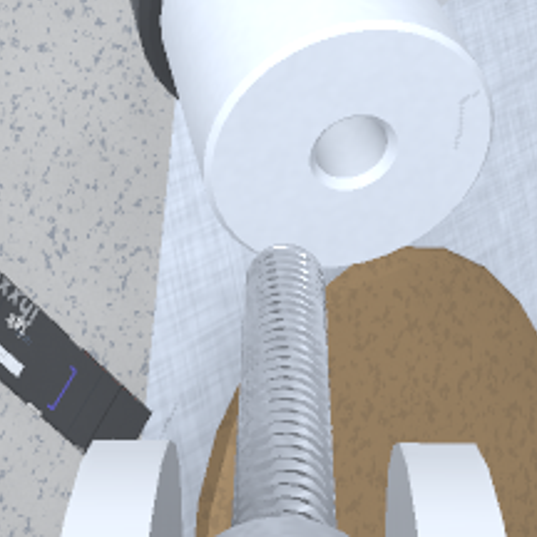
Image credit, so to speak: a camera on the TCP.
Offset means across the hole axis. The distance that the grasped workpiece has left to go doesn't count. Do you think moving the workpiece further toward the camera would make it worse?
Yes
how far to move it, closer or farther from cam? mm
farther, 6 mm
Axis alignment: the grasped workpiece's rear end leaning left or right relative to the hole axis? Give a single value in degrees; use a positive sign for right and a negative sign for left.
-9
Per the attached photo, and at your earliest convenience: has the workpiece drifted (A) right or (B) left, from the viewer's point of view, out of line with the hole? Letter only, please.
B
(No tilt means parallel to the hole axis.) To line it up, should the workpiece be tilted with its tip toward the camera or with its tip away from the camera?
Tilt it 18° with its tip toward the camera.
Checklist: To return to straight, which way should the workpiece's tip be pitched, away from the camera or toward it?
The tip should be pitched 18° toward the camera.
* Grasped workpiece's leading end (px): (285, 278)
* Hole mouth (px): (354, 153)
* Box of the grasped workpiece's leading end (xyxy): [246, 242, 323, 314]
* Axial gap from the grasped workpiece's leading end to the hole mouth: 13 mm
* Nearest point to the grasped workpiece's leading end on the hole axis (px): (426, 314)
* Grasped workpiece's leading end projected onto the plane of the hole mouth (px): (230, 115)
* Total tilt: 20 degrees
